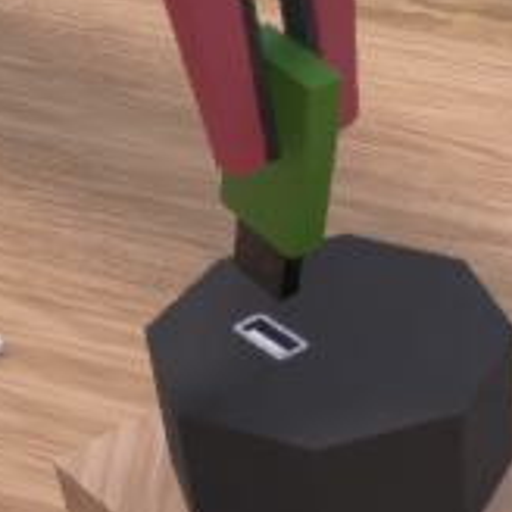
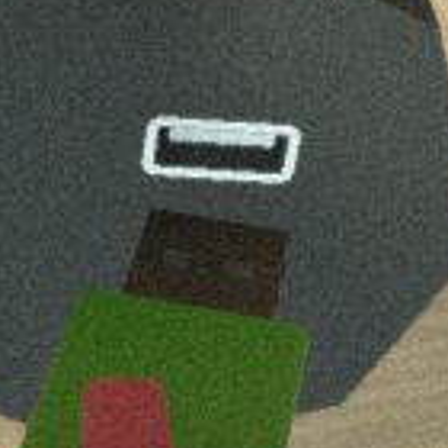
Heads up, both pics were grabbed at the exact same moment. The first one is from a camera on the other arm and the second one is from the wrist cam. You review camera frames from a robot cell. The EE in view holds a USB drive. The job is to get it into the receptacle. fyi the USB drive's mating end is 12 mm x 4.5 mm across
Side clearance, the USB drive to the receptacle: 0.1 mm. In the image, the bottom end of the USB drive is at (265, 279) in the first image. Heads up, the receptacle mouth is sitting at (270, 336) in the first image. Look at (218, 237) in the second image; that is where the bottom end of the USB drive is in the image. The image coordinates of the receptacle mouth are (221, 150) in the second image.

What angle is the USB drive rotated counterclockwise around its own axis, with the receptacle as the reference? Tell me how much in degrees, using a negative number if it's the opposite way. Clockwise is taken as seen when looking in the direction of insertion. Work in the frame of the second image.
3
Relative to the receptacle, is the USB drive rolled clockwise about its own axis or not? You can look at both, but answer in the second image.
no
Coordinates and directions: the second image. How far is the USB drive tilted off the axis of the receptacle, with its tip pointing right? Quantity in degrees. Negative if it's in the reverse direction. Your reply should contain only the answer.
13
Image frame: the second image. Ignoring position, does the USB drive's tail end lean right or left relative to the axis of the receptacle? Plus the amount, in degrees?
left, 13 deg
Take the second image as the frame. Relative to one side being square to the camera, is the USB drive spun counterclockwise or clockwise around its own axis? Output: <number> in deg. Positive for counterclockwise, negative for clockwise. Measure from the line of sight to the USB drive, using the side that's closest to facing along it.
6
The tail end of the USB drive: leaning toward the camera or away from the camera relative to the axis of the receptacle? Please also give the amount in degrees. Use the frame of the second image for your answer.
0 deg
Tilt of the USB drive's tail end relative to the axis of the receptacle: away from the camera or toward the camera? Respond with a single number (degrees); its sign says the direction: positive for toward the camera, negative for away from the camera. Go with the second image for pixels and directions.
0
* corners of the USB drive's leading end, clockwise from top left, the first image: (232, 264), (252, 255), (299, 293), (279, 303)
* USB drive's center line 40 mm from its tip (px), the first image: (286, 75)
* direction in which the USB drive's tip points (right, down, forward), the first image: [-0.23, 0.67, 0.70]
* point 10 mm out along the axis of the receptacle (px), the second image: (227, 220)
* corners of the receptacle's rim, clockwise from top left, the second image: (157, 124), (290, 133), (282, 174), (151, 165)
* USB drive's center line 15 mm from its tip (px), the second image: (183, 363)
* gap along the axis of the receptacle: 12.5 mm
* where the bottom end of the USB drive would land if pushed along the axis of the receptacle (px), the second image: (211, 147)
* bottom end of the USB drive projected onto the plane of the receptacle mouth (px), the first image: (273, 338)
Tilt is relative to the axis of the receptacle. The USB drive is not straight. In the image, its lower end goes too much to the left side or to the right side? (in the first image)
left
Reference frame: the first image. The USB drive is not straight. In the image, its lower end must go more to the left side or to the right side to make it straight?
right
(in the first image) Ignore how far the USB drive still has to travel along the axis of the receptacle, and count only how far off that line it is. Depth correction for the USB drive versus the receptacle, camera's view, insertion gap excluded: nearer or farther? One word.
farther
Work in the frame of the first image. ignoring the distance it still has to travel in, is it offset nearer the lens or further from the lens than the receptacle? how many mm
nearer the lens, 0.9 mm
